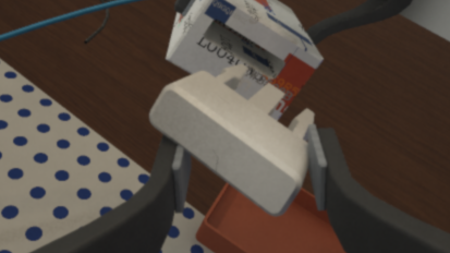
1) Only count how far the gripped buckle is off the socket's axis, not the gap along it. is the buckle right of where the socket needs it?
yes
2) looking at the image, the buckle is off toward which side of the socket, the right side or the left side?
the right side
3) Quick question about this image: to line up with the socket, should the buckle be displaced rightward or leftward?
It should be displaced leftward.
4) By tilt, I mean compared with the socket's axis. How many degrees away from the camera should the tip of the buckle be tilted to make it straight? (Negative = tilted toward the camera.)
-19°
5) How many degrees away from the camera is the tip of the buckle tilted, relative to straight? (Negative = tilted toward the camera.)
19°
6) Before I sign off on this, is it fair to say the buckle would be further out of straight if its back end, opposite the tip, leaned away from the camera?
No
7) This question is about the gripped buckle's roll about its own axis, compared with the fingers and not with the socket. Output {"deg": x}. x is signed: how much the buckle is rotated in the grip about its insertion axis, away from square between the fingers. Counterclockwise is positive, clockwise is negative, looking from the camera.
{"deg": -33}
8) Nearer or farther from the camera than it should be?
farther
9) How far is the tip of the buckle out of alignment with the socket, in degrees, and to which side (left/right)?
15 degrees, right
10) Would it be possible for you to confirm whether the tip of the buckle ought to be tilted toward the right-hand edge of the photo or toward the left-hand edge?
It ought to be tilted toward the left-hand edge.
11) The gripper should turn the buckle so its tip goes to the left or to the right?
So the tip goes to the left.
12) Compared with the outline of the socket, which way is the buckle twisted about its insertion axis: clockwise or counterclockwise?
It's twisted counterclockwise.
